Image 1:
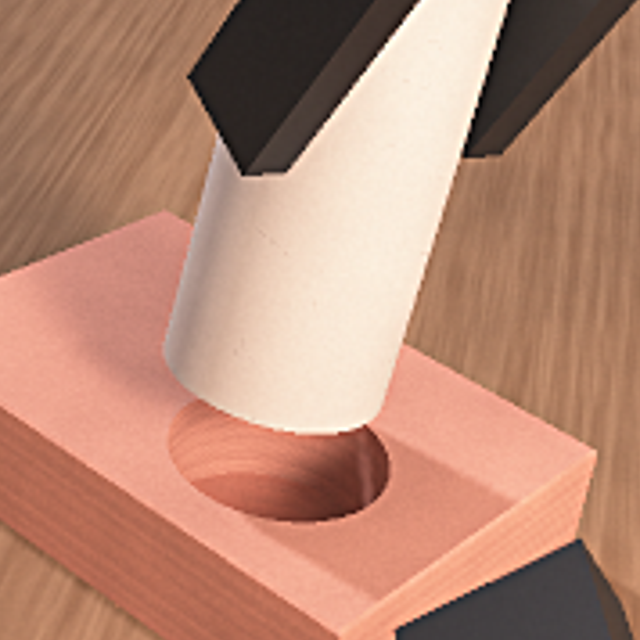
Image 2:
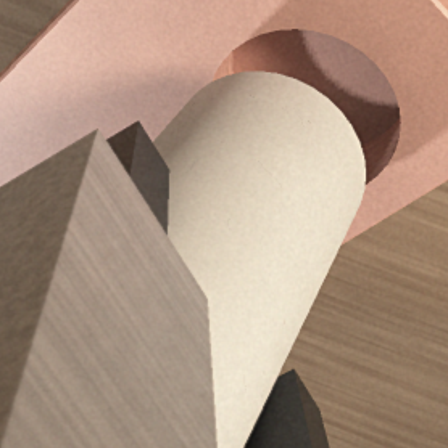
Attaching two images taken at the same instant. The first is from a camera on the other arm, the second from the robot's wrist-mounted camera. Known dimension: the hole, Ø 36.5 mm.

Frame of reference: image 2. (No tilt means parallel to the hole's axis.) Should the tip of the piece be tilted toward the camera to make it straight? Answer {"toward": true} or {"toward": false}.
{"toward": true}
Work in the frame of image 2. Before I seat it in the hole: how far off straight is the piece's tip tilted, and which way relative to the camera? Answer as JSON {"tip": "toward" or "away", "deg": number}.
{"tip": "away", "deg": 4}
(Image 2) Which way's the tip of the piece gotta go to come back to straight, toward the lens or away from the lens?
Toward
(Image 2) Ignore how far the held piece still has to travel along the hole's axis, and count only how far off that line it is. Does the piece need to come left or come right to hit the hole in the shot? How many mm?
Right, 2.6 mm
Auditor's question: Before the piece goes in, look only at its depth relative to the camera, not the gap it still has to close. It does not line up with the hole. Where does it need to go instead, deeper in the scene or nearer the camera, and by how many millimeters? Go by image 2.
Nearer the camera, 3.6 mm
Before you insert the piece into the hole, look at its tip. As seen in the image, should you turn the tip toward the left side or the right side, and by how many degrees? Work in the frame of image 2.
The left side, 5 degrees
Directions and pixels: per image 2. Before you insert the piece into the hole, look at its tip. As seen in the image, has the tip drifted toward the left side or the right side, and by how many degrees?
The right side, 5 degrees
